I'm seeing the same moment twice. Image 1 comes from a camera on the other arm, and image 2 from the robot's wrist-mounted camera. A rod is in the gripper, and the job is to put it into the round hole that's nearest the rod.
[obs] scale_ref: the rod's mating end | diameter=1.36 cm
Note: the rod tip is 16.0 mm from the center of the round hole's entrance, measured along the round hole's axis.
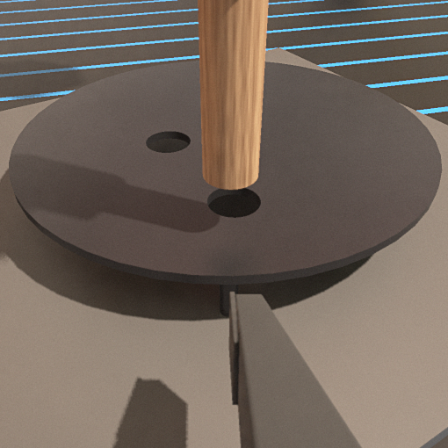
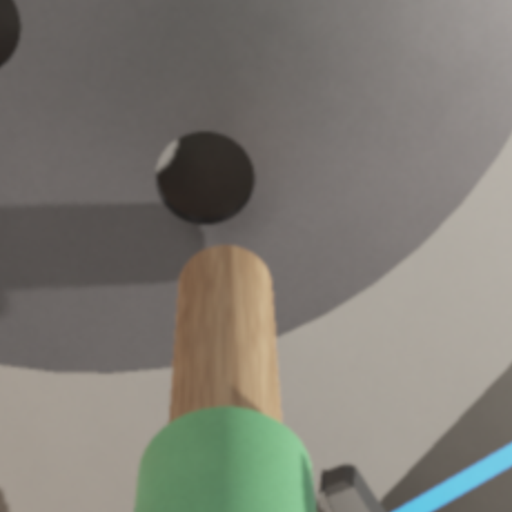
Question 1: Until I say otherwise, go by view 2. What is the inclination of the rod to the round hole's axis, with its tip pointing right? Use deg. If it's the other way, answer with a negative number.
0
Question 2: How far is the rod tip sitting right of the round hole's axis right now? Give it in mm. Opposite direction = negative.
3.3
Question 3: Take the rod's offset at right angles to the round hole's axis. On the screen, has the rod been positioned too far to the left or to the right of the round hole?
It has been positioned too far to the right.
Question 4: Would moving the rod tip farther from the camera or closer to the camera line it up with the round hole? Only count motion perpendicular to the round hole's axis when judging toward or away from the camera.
closer
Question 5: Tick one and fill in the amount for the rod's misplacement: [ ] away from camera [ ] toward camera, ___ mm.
Away from camera, 10.4 mm
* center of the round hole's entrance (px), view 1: (233, 201)
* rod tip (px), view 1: (230, 173)
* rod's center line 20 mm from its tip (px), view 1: (231, 95)
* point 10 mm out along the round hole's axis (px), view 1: (234, 171)
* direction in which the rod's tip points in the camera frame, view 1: [0.01, 0.77, 0.64]
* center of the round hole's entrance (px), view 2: (205, 179)
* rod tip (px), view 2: (225, 287)
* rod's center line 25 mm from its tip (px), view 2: (225, 376)
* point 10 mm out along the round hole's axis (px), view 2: (204, 204)
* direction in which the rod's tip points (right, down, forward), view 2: [0.00, -0.52, 0.85]
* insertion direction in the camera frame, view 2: [0.00, -0.52, 0.85]
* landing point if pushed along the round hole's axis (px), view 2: (225, 241)
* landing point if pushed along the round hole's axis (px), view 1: (229, 225)
